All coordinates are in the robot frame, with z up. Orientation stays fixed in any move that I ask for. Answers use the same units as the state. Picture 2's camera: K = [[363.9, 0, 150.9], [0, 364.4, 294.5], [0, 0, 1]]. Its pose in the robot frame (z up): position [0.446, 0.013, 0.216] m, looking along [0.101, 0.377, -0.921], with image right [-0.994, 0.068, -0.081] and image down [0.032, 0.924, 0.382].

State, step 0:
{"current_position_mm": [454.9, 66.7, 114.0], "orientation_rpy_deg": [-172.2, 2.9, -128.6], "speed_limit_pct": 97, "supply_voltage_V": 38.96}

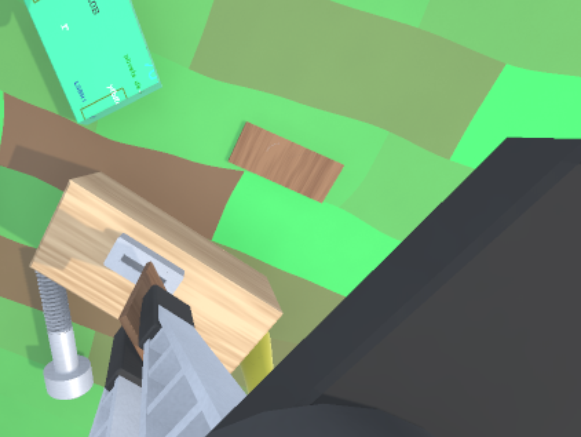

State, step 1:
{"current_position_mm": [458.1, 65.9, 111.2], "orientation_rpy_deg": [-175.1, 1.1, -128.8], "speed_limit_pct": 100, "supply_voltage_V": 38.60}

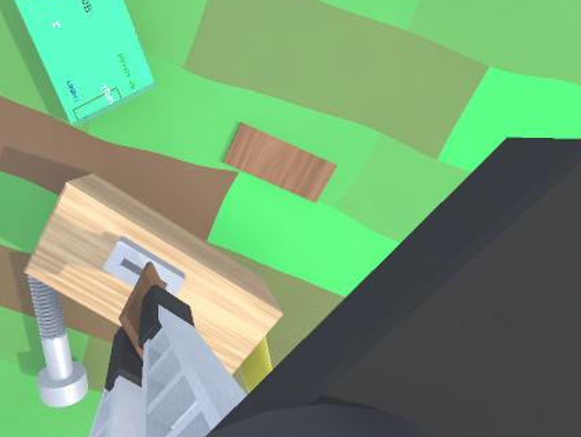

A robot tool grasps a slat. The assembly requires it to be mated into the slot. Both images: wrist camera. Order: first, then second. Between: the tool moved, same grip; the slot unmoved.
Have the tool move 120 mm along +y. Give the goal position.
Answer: [458.1, 185.9, 111.2]
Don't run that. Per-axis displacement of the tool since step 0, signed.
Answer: [3.2, -0.8, -2.8]
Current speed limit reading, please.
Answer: 100%
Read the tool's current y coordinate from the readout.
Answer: 65.9 mm
